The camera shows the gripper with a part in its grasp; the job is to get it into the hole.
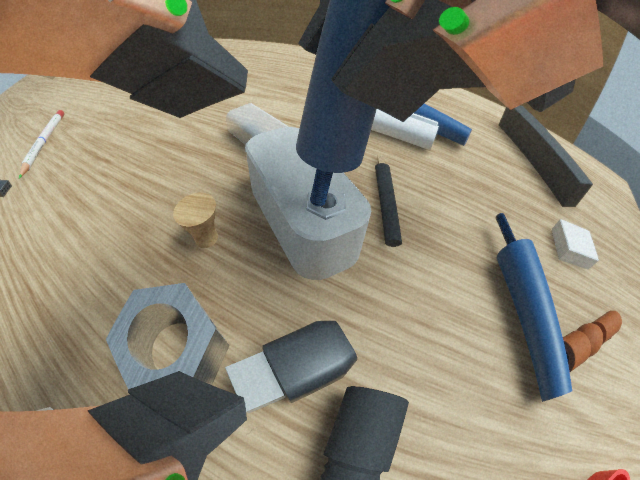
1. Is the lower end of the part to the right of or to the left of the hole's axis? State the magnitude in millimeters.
Left, 3.3 mm

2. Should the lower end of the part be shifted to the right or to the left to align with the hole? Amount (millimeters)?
Right, 3.3 mm

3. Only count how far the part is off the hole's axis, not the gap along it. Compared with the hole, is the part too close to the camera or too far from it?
Too close

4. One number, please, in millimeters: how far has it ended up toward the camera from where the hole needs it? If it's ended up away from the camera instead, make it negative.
+1.5 mm

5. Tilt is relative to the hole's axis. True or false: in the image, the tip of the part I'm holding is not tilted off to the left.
False

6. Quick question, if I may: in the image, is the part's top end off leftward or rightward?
It is off 7° rightward.

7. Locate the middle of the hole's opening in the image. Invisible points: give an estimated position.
(326, 200)

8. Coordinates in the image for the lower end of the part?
(317, 201)

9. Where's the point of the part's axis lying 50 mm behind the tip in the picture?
(348, 74)

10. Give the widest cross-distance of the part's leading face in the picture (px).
16 px

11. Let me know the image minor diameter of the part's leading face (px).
11 px

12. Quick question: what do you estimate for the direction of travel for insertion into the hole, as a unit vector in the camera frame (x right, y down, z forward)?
[-0.04, 0.59, 0.80]

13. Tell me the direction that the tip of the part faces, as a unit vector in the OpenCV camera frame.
[-0.17, 0.58, 0.79]

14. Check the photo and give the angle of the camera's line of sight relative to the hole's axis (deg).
44°

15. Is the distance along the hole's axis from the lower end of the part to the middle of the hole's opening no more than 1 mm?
Yes

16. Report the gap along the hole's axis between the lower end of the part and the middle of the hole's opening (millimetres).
0.8 mm

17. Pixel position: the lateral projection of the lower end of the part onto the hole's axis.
(326, 198)

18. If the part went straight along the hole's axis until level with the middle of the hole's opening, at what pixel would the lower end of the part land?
(317, 202)
